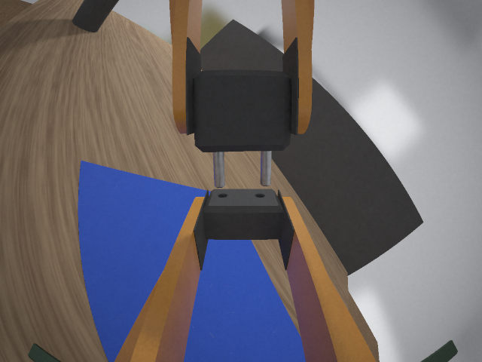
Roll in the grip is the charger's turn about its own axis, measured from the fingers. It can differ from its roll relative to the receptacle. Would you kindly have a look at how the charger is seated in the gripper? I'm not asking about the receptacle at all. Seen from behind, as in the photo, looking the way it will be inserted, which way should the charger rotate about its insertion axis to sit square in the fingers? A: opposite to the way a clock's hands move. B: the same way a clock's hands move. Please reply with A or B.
B
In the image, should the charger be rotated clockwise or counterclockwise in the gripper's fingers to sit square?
clockwise
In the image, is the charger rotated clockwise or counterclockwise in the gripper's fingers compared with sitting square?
counterclockwise
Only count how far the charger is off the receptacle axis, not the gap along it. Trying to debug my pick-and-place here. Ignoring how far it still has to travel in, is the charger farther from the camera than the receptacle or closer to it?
Closer
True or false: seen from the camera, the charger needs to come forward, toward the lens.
False
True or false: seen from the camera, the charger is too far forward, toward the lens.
True
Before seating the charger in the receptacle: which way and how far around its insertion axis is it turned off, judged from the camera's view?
counterclockwise 4°
